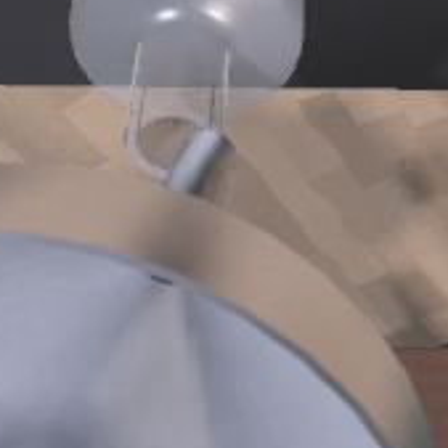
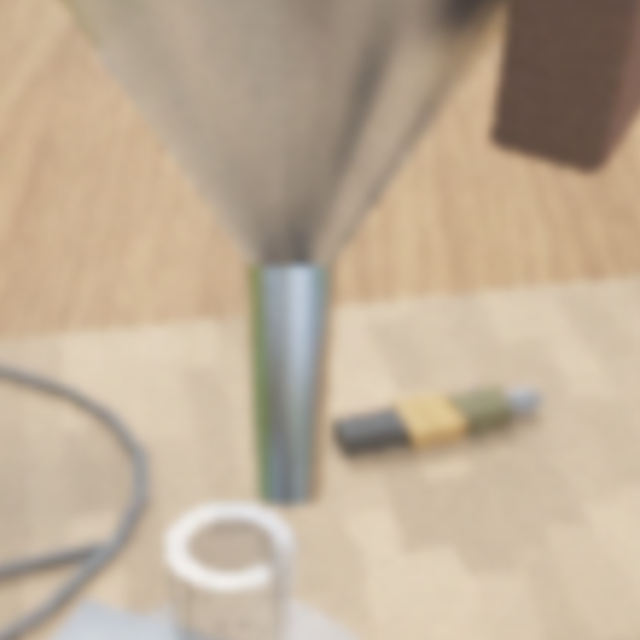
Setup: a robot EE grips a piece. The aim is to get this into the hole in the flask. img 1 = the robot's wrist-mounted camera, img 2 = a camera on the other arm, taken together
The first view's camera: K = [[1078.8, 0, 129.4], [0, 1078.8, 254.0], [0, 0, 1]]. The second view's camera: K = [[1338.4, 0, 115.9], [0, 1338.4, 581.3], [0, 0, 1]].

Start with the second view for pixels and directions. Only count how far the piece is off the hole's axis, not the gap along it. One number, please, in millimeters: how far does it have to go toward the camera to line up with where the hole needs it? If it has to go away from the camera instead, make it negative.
+1 mm

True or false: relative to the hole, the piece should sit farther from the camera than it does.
False

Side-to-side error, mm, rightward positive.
7 mm

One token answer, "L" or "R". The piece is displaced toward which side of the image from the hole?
R

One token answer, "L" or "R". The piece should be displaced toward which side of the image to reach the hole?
L

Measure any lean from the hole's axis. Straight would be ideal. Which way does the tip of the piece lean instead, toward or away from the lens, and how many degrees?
Toward the lens, 19.0°
